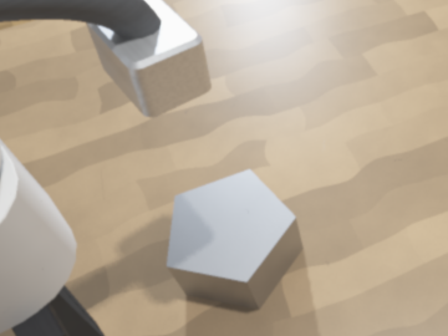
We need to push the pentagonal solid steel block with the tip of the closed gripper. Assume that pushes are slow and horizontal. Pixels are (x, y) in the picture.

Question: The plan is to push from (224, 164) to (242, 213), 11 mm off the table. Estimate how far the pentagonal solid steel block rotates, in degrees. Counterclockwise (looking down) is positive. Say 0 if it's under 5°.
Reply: -10
